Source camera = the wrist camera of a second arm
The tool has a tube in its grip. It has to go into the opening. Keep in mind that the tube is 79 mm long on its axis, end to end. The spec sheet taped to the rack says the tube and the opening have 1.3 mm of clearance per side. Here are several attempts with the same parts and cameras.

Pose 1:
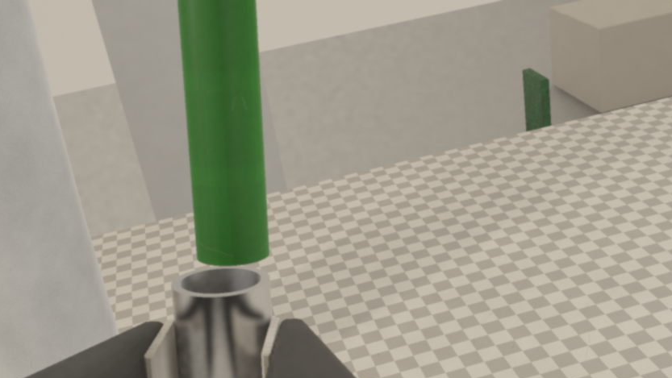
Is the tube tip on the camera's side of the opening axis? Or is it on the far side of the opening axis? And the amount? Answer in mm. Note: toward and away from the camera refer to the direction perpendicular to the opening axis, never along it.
Camera's side, 14.4 mm

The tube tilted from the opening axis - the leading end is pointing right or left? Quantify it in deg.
0 degrees

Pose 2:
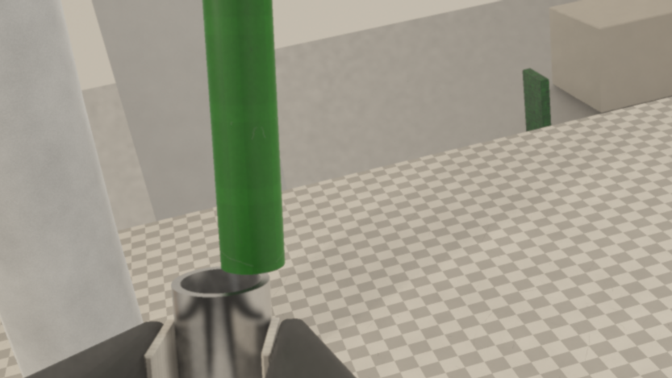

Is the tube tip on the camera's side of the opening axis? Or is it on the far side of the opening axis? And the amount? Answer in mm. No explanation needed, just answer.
Far side, 0.5 mm

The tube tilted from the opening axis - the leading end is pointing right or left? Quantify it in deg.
0 degrees

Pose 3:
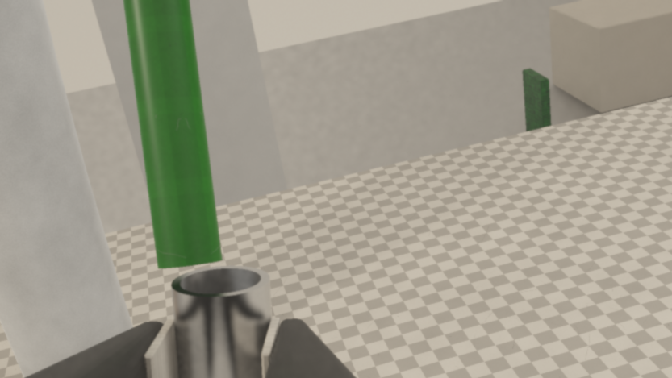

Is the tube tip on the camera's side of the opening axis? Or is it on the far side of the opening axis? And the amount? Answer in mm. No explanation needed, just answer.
Far side, 2.7 mm

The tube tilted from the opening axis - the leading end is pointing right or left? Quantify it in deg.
Right, 3 degrees

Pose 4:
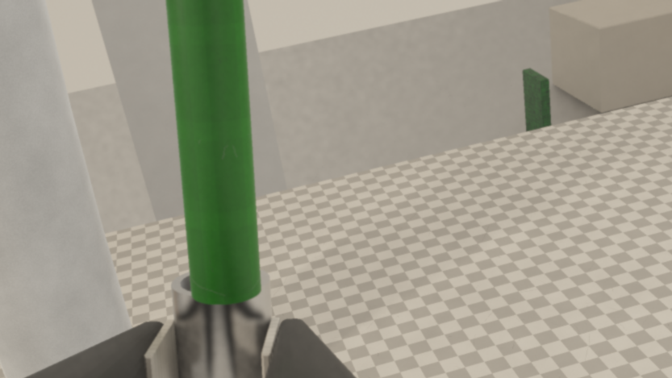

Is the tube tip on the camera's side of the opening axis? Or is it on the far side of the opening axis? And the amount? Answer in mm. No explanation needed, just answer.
Camera's side, 10.5 mm

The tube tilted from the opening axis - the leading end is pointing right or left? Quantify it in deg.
0 degrees
